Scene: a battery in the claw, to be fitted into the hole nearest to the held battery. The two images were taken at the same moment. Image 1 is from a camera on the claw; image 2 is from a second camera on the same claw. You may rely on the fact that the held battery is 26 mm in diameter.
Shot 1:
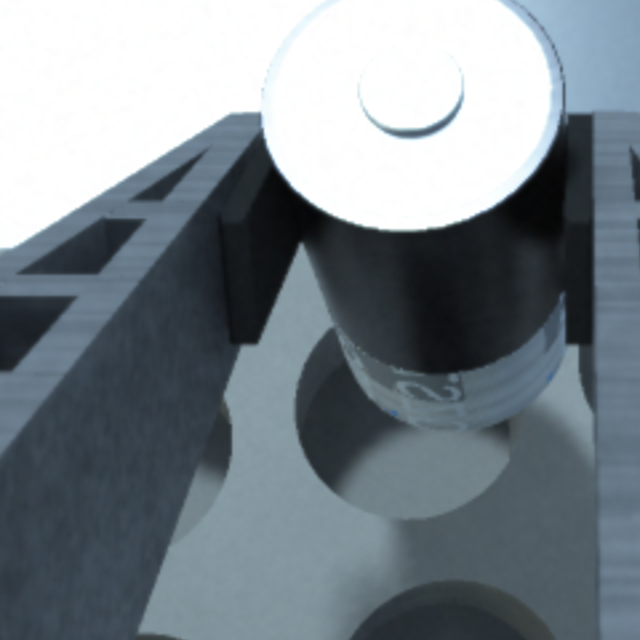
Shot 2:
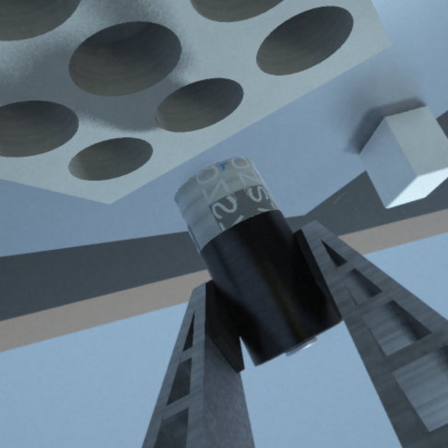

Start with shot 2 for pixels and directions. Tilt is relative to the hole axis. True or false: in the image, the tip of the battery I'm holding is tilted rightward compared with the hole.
False
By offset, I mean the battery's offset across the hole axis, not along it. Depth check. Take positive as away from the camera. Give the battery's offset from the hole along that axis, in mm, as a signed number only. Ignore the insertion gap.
+4.1
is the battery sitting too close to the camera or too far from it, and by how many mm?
too far from the camera, 4.1 mm
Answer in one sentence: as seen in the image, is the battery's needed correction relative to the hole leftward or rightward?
Its needed correction is rightward.
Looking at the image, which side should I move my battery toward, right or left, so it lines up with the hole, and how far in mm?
Right, 3.8 mm
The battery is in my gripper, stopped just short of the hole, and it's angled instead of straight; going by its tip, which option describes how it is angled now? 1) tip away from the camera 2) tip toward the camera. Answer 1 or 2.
2
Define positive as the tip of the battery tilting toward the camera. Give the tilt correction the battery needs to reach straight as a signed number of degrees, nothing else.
-3
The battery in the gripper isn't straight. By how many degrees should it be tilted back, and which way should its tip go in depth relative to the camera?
3°, tip away from the camera
